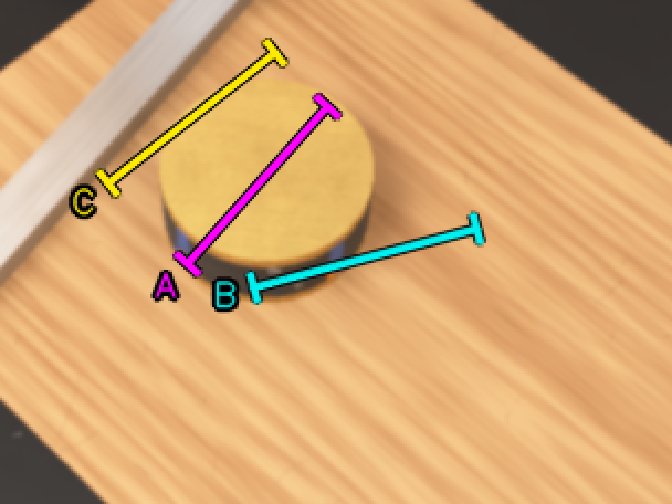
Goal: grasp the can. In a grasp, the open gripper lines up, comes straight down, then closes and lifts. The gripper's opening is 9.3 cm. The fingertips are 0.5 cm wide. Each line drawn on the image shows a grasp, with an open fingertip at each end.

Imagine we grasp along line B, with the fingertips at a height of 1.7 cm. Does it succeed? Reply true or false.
false
